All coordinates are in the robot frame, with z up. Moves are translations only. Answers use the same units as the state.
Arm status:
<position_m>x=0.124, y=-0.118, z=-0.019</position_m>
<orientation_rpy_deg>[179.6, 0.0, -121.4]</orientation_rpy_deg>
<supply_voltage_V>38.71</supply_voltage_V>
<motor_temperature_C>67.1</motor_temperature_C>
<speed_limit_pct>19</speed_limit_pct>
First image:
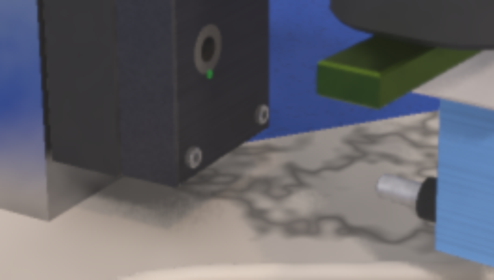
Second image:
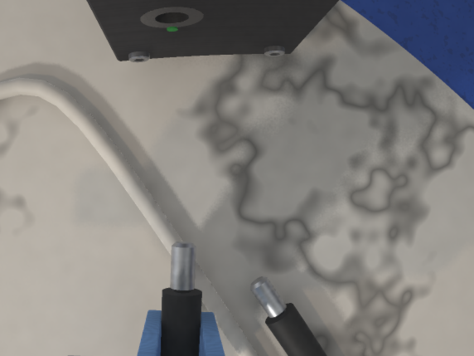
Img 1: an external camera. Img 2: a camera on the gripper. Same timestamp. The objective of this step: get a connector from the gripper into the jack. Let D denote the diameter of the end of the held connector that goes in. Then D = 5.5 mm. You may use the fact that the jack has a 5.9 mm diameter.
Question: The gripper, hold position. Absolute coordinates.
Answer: x=0.124, y=-0.118, z=-0.019
